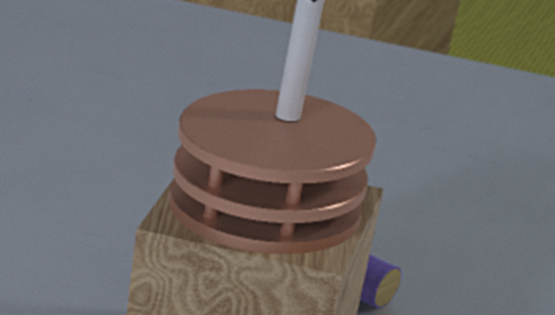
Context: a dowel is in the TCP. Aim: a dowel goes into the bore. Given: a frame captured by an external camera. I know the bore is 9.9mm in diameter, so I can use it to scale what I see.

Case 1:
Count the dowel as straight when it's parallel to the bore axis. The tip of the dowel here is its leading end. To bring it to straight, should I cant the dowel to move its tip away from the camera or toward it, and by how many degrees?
Tip away from the camera, 3°
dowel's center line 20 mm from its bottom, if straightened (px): (296, 68)
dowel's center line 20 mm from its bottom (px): (297, 67)
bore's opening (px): (287, 117)

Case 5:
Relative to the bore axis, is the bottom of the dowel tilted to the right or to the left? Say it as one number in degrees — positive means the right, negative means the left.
-1
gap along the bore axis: 0.000 m
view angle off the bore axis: 67°
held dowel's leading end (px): (288, 116)

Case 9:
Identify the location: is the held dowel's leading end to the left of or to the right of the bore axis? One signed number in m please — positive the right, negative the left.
0.000
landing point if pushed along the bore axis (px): (287, 117)
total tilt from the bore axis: 3°
